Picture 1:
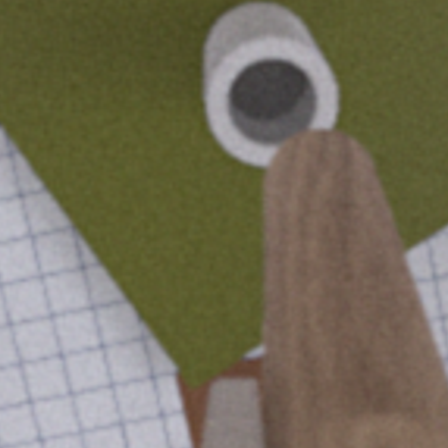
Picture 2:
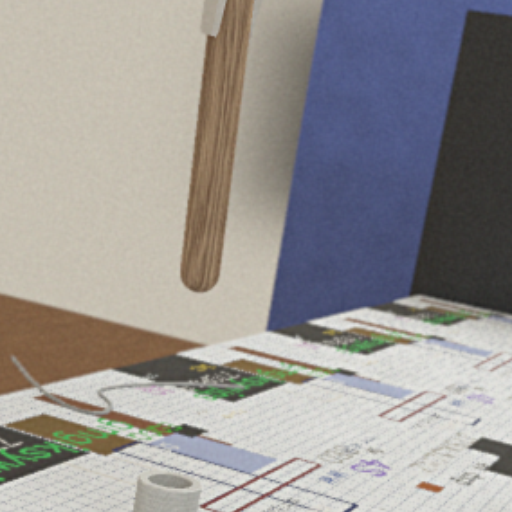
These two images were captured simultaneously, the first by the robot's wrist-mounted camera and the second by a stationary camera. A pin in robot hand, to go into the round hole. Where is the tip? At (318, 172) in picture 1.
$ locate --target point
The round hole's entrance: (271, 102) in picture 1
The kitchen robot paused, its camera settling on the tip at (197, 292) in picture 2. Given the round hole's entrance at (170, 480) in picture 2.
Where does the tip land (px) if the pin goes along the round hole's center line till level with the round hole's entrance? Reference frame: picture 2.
(168, 477)

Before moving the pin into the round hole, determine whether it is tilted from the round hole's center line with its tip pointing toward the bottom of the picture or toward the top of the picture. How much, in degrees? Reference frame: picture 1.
0.6° down

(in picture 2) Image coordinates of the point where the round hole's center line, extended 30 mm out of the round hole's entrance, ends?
(184, 390)

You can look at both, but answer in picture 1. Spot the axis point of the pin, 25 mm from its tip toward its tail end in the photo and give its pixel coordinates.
(327, 226)

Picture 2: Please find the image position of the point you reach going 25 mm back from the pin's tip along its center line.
(207, 210)

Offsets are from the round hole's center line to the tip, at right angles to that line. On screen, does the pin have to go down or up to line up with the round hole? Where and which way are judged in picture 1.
Down

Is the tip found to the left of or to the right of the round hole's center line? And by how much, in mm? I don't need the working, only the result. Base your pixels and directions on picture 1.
2.3 mm right

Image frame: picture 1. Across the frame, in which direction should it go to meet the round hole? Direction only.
left

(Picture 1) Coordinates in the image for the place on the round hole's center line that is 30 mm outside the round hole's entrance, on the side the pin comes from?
(282, 140)

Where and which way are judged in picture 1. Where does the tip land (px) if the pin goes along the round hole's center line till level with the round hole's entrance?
(287, 86)

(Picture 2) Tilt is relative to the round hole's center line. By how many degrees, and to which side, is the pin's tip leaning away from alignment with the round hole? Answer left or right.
2.1 degrees, right

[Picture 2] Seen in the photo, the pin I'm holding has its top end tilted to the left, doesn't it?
Yes
